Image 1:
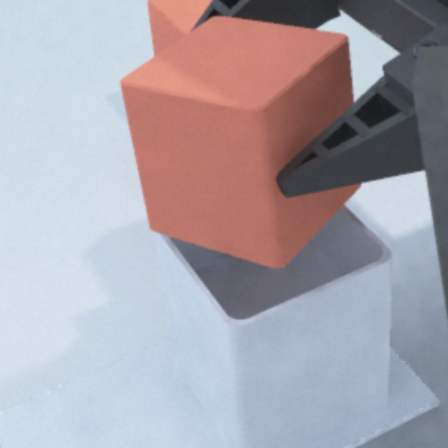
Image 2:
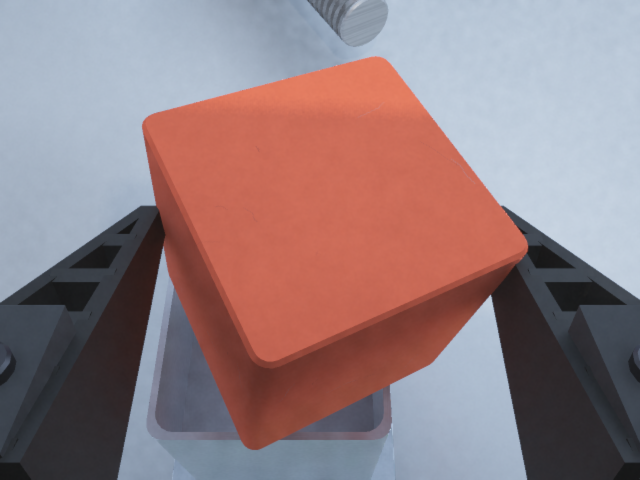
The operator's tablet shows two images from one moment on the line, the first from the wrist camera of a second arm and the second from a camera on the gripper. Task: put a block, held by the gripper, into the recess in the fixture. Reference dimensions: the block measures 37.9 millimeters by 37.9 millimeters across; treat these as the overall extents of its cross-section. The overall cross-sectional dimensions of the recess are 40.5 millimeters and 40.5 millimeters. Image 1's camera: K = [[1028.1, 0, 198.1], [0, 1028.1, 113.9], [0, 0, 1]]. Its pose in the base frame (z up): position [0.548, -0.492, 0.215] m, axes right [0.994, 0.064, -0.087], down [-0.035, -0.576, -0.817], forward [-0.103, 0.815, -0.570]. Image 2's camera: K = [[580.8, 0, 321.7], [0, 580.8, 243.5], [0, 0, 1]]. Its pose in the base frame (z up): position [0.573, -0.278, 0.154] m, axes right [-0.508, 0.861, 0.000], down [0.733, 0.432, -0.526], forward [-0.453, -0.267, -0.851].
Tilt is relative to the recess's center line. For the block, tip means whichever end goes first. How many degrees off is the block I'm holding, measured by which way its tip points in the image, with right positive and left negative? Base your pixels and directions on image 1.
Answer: 4°
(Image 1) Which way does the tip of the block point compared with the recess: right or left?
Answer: Right
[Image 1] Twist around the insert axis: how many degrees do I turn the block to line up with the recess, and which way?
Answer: 28°, clockwise
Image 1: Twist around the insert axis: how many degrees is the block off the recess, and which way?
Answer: 28°, counterclockwise
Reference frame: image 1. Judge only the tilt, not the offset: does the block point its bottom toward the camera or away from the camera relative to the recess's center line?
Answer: Toward
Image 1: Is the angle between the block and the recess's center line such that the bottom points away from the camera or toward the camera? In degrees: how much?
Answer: 7° toward
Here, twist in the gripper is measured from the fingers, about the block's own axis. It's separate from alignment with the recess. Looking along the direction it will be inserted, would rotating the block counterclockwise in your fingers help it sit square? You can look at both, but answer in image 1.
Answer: No
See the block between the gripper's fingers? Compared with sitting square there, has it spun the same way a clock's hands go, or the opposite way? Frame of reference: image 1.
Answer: It has spun the opposite way to a clock's hands, by 28°.
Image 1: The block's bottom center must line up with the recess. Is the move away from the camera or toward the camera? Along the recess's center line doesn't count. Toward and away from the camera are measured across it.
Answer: Toward
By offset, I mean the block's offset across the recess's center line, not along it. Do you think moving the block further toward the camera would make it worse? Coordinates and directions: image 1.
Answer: No
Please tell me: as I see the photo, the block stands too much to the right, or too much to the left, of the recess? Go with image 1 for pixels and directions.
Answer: Too much to the left
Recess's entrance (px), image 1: (268, 237)
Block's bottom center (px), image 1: (256, 207)
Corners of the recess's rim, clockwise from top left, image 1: (155, 220), (297, 164), (389, 255), (234, 324)
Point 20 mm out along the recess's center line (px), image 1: (264, 171)
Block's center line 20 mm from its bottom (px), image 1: (245, 134)
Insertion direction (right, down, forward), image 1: [0.09, 0.82, 0.57]
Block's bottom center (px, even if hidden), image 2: (300, 312)
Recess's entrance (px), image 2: (273, 324)
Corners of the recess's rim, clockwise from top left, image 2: (181, 235), (374, 235), (385, 432), (152, 432)
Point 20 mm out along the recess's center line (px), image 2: (265, 274)
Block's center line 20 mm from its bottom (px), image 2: (314, 258)
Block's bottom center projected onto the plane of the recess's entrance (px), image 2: (301, 324)
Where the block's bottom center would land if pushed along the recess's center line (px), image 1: (257, 224)
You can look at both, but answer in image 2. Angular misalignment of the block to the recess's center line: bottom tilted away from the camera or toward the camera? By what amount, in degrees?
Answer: 1° away
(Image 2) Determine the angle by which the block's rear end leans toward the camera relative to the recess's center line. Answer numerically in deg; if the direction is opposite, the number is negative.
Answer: 1
